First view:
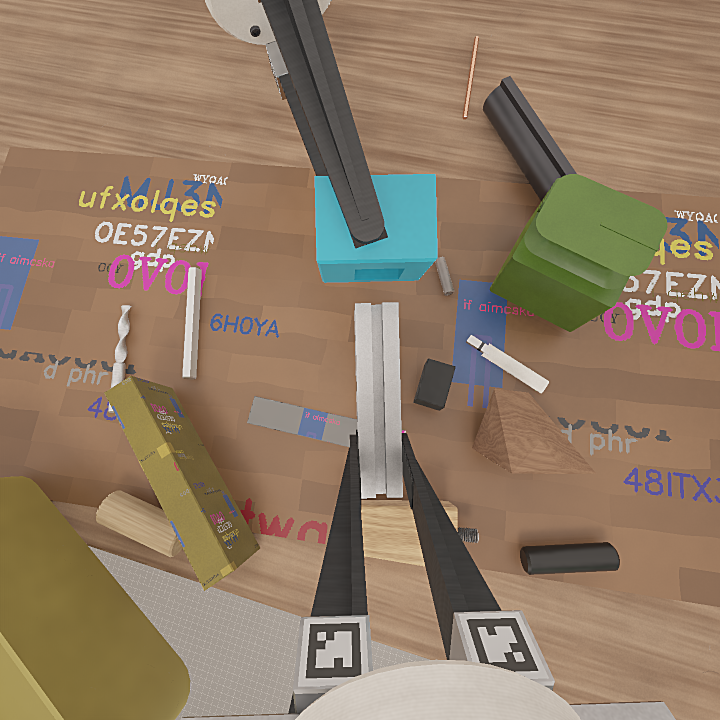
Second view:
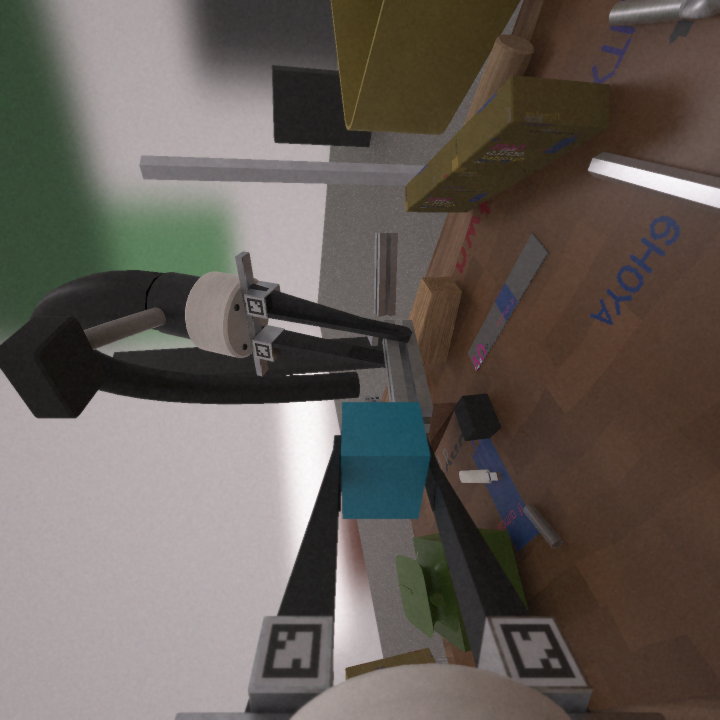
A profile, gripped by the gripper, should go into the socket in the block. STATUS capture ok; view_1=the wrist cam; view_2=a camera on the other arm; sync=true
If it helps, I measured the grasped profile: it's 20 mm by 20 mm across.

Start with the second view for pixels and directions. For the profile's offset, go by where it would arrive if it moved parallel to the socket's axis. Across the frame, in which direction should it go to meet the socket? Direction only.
left
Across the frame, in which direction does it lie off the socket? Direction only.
right
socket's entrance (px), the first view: (378, 274)
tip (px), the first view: (375, 306)
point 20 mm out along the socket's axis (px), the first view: (379, 319)
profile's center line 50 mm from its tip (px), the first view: (377, 408)
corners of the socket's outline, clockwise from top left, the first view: (355, 269), (405, 268), (398, 279), (354, 280)
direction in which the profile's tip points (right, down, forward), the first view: [-0.02, -1.00, 0.00]
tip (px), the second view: (412, 420)
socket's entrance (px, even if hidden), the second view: (383, 436)
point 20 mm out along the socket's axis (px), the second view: (381, 410)
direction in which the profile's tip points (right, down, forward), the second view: [0.00, 0.61, -0.79]
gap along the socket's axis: 0.0115 m
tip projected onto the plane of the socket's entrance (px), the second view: (415, 436)
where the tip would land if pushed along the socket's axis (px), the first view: (374, 282)
